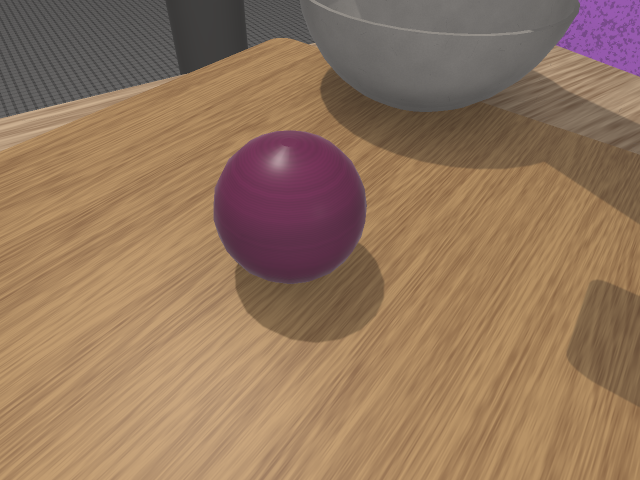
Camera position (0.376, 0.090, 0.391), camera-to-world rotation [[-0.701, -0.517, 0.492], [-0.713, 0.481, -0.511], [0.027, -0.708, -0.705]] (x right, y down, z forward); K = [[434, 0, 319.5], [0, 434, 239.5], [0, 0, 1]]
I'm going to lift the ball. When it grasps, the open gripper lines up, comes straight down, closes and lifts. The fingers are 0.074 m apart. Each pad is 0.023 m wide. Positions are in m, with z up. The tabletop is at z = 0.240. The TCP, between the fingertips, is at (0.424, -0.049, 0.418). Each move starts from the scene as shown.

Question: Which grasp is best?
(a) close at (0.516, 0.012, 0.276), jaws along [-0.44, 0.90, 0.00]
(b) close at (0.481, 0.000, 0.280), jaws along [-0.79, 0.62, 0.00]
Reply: (b)

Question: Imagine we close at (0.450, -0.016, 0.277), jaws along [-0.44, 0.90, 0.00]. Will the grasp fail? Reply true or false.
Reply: true

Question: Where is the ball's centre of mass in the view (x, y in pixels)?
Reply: (290, 208)

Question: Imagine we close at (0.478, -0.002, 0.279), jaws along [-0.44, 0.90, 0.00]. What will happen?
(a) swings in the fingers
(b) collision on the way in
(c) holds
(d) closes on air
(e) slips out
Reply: c
